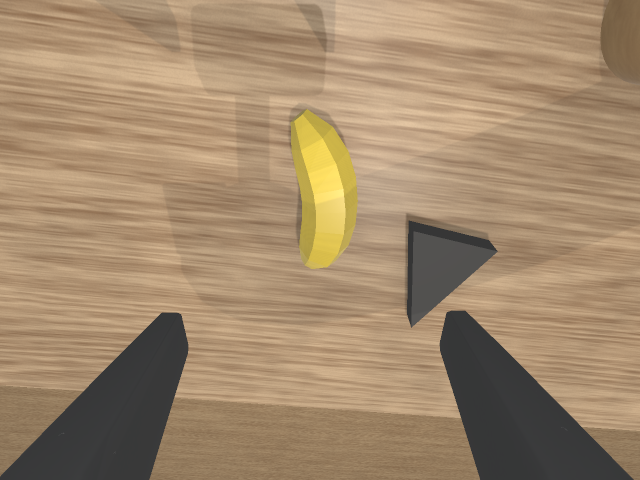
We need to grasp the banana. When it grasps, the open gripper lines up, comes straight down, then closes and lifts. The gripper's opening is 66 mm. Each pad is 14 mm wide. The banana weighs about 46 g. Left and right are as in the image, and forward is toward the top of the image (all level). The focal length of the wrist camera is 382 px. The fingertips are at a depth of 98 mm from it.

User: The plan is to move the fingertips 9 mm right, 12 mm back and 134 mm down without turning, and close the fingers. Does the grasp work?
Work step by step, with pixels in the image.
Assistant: Open fingertips: (272, 180) and (387, 180)
Their height above the table: 7 mm
Way in: clear.
The fingers overlap it by 21 mm from their tips.
Width at the pads: 33 mm
Once gripped, the pads press on it about 5° from head-on.
Weight: about 46 g
Center of mass: (324, 201), 12 mm horizontally from the middle of where it's gripped
The pads can hold that.
Answer: Yes
